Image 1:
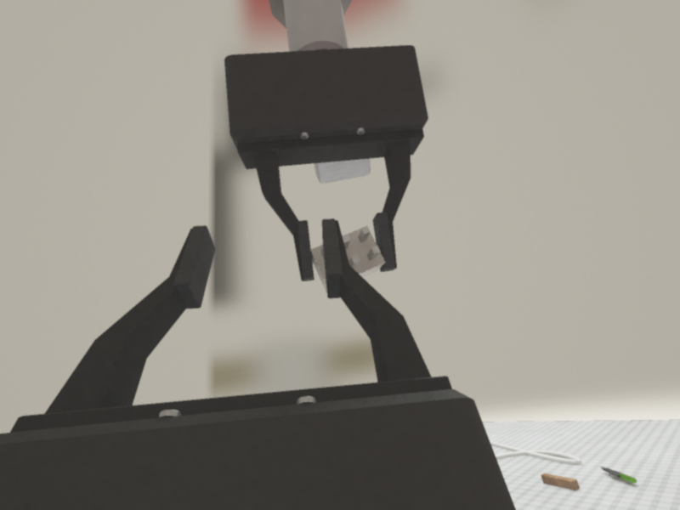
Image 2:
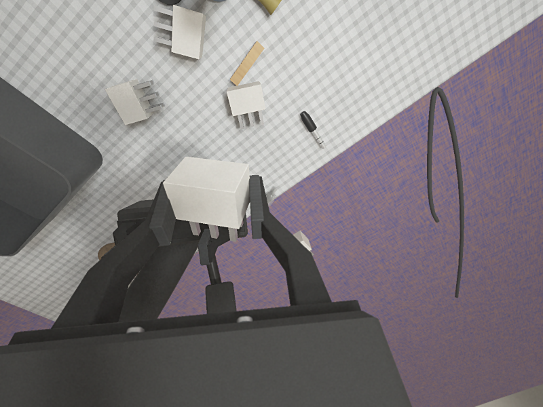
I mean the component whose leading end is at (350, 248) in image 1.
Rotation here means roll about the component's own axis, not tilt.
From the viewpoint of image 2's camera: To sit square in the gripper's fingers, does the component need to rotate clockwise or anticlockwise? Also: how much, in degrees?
Anticlockwise, 17°

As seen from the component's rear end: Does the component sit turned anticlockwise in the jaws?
No
